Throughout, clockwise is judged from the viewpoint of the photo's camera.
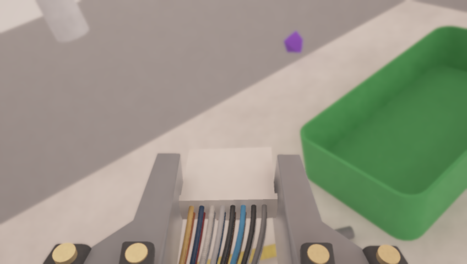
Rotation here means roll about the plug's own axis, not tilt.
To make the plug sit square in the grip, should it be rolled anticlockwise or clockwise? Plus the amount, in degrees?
Clockwise, 5°
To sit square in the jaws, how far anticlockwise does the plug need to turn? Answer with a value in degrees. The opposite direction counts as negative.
-5
